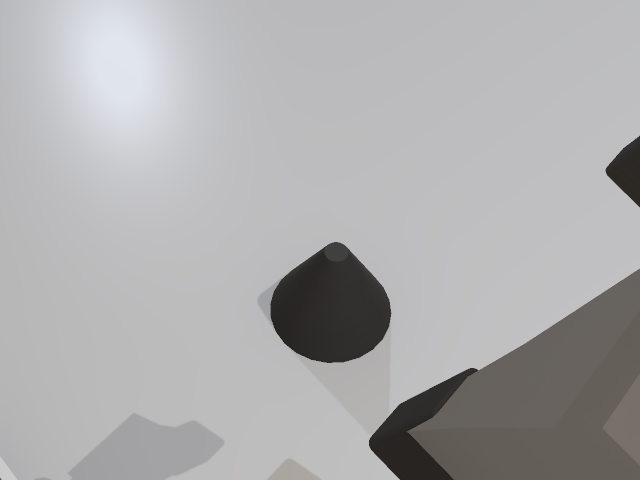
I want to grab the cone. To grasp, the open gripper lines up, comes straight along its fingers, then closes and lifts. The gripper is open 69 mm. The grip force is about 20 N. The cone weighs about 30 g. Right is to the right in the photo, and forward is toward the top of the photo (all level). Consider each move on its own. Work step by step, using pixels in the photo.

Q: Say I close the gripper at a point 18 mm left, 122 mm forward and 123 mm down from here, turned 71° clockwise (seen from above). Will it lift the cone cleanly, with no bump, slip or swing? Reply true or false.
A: Open fingertips: (284, 179) and (446, 232)
Their height above the table: 38 mm
Way in: clear.
Between the pads: nothing. They close 15 mm to the side of it.
Answer: false

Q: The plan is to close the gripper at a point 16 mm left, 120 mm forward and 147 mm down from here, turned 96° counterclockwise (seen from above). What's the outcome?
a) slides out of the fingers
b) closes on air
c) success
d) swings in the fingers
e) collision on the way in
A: Open fingertips: (298, 207) and (435, 285)
Their height above the table: 14 mm
Way in: clear.
Between the pads: nothing. They close 6 mm short of it.
Answer: b
